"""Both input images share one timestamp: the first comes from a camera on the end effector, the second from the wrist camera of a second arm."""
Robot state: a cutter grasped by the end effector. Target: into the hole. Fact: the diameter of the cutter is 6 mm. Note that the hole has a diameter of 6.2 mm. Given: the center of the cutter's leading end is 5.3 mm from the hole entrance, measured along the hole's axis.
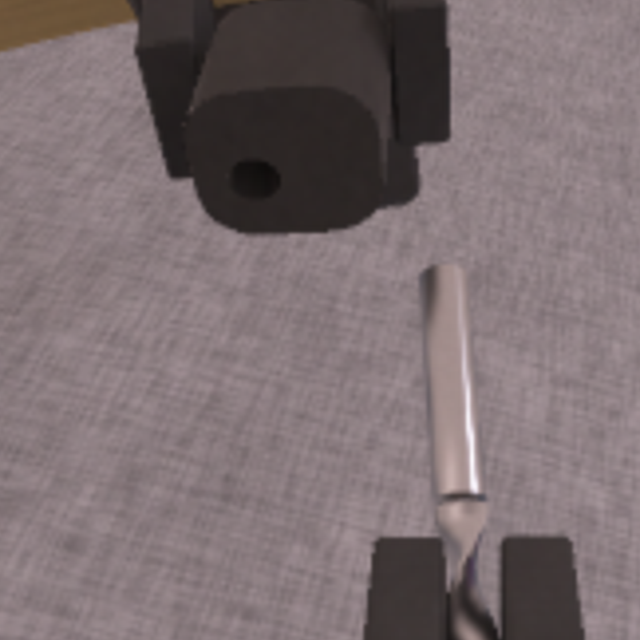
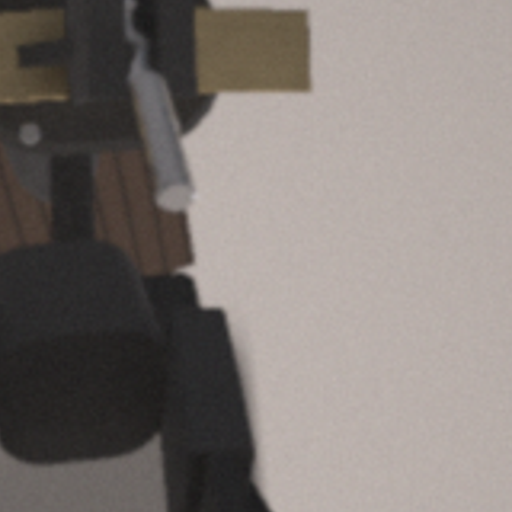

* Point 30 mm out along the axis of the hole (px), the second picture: (14, 197)
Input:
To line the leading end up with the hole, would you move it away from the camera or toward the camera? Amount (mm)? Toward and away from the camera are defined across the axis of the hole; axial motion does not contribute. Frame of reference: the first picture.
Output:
Toward, 8 mm
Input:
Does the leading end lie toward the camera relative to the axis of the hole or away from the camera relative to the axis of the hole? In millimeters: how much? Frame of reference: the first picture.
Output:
Away, 8 mm
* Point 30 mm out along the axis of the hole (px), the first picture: (217, 372)
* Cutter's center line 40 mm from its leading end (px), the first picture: (466, 592)
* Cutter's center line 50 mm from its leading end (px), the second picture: (132, 29)
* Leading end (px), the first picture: (442, 274)
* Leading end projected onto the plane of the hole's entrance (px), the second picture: (186, 216)
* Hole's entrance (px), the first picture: (254, 179)
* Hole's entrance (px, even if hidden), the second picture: (32, 297)
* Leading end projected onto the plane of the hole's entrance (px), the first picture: (443, 245)
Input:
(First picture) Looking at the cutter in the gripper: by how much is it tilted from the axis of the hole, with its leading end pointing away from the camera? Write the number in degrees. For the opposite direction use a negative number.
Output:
-10.5
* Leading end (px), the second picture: (177, 198)
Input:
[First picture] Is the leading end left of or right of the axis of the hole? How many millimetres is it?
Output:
Right, 23 mm
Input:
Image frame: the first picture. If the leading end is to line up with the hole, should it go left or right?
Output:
Left
